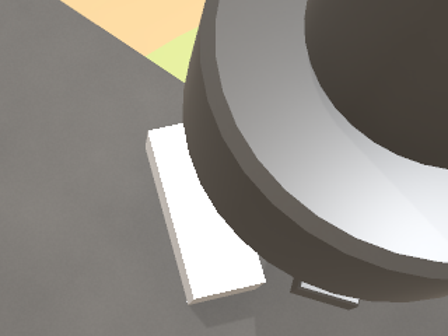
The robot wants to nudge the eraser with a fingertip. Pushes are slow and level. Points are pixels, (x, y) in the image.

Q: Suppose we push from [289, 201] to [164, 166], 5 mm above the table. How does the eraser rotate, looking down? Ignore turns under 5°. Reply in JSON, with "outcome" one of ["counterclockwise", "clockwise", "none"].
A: {"outcome": "counterclockwise"}

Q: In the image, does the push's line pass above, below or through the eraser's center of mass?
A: Above it

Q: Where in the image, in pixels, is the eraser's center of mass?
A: [201, 210]

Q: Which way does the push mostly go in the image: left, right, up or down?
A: left
